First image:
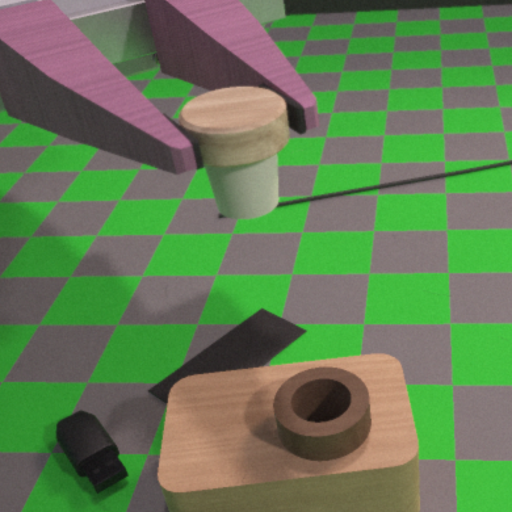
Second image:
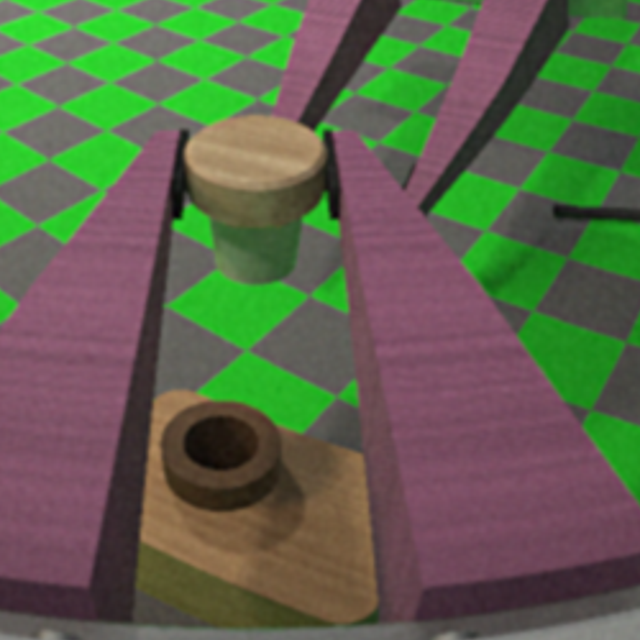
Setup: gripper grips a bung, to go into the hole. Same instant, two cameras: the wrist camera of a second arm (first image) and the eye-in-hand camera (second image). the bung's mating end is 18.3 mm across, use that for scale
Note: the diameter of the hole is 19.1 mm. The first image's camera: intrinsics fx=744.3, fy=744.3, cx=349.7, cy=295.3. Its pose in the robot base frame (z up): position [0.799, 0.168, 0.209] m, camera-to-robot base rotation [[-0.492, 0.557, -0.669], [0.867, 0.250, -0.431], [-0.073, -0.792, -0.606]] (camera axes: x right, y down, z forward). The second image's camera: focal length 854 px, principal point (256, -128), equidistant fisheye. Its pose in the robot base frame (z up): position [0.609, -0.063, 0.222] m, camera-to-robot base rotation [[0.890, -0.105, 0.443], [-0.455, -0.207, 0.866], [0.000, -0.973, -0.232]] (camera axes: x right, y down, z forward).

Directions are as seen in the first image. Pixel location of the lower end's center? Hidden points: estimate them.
(248, 203)
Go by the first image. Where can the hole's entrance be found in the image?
(321, 399)
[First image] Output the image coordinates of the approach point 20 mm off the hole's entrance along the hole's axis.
(314, 352)
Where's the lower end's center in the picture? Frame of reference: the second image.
(256, 259)
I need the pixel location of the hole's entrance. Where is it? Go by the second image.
(220, 442)
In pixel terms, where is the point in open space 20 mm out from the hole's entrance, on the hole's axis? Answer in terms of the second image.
(218, 392)
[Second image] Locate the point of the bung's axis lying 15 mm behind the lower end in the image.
(255, 198)
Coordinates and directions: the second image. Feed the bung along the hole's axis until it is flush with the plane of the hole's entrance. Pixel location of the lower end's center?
(255, 469)
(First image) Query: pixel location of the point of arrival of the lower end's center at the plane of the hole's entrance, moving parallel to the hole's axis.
(282, 395)
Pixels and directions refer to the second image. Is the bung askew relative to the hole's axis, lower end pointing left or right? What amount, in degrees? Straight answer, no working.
0.1 degrees right
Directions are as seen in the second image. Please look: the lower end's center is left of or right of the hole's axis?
Right
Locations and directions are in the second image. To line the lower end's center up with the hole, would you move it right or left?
Left
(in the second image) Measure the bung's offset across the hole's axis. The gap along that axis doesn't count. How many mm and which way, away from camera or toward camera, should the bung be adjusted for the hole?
9.2 mm away from the camera.
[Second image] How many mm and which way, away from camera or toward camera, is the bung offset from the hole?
9.2 mm toward the camera.
